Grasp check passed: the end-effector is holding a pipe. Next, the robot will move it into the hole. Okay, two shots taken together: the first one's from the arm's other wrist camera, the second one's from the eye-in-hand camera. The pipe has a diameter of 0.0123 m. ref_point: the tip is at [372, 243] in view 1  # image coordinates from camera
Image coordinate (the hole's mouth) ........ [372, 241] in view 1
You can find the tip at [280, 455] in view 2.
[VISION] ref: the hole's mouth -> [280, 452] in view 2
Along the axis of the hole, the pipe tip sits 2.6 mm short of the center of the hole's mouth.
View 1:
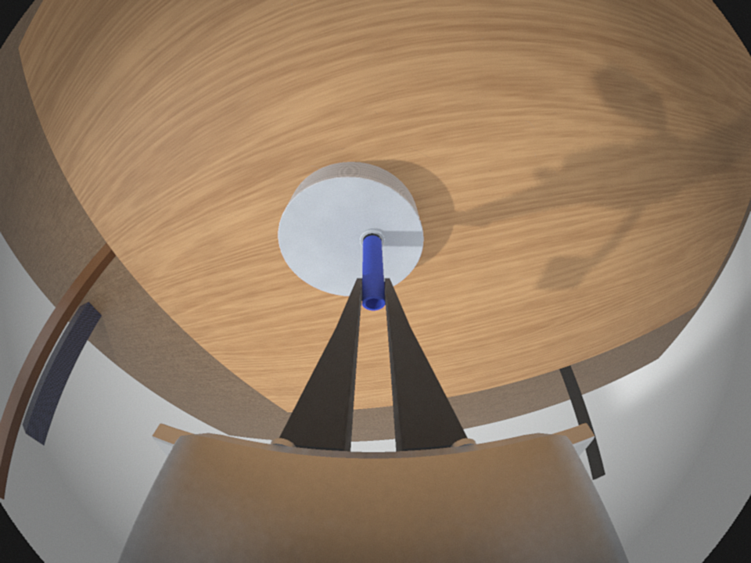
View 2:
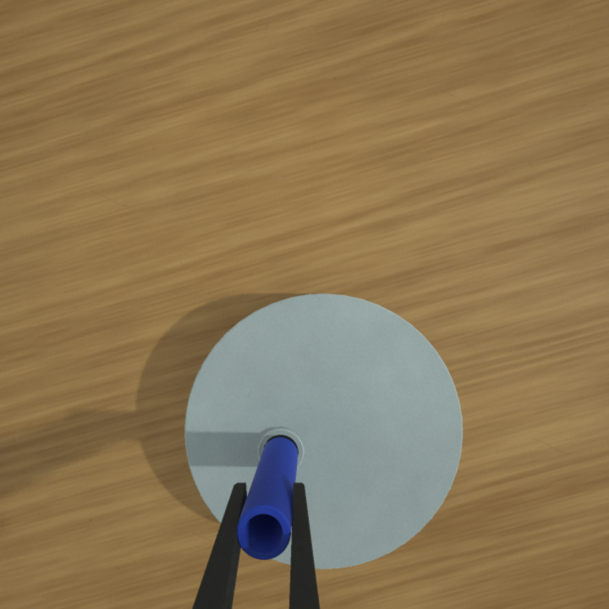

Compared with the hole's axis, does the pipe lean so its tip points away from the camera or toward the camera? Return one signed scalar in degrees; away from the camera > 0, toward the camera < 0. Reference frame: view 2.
2

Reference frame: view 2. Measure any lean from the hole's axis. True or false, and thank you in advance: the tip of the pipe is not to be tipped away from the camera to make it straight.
True

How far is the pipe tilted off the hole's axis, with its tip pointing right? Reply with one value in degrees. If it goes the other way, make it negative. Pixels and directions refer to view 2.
1
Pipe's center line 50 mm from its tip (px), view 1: [373, 303]
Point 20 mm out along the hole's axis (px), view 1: [372, 260]
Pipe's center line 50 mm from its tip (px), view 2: [263, 533]
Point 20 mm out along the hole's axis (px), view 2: [276, 477]
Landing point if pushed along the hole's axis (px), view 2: [280, 452]
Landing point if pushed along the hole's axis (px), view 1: [372, 241]

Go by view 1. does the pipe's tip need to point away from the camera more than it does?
yes
